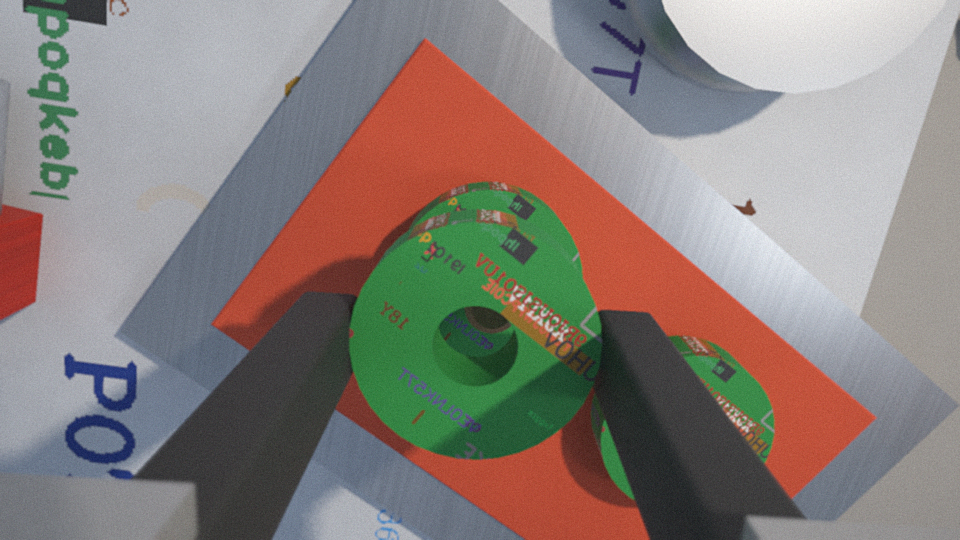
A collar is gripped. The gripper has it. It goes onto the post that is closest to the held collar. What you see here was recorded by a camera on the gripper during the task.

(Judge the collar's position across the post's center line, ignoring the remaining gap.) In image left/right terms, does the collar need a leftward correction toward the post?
No
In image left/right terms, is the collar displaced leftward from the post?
Yes
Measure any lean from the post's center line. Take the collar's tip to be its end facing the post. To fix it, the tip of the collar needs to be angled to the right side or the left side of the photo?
It needs to be angled to the left side.
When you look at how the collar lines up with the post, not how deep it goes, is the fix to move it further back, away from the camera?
Yes
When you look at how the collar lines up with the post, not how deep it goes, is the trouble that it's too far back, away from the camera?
No
